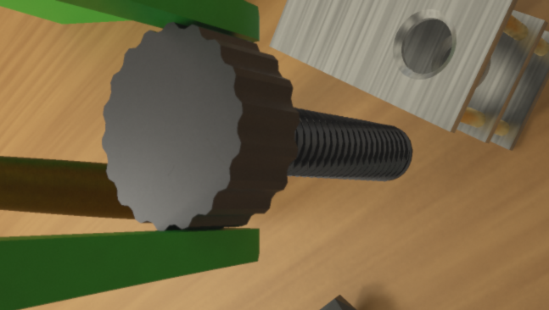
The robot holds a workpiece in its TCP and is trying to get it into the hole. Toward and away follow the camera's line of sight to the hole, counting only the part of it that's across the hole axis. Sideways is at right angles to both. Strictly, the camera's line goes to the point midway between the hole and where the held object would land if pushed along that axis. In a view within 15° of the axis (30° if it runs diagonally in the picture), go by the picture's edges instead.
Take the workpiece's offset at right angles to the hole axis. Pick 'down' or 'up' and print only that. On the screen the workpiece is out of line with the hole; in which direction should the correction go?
up
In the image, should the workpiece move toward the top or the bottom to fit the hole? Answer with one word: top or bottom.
top
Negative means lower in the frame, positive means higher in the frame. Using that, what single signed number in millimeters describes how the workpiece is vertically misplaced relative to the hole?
-32 mm
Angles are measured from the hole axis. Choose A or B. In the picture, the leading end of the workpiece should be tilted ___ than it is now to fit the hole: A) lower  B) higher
A
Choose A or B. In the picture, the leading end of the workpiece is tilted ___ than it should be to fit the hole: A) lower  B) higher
B
